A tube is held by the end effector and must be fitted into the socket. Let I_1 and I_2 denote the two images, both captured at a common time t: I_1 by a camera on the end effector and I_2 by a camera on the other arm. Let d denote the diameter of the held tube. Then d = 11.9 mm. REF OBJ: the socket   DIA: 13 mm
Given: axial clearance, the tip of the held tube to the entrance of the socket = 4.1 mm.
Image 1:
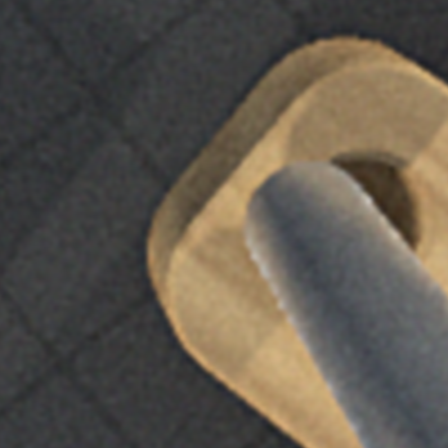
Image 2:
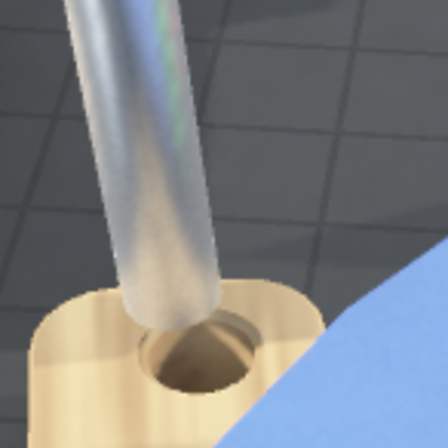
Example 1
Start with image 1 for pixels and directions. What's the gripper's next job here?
Tilt the tube's rear end 3° toward the top of the picture, pivoting on its tip. Move the tube 0.0063 m right and 0.0013 m toward the bottom of the picture. Then slide it straight in.
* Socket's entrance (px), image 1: (360, 226)
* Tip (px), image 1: (305, 221)
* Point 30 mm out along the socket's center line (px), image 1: (430, 299)
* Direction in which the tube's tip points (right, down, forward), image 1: [-0.01, -0.40, 0.92]
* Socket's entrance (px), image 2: (200, 350)
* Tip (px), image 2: (172, 295)
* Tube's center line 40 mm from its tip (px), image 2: (127, 36)
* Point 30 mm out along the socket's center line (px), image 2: (180, 158)
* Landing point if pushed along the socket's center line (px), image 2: (175, 320)
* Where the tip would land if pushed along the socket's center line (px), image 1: (298, 213)
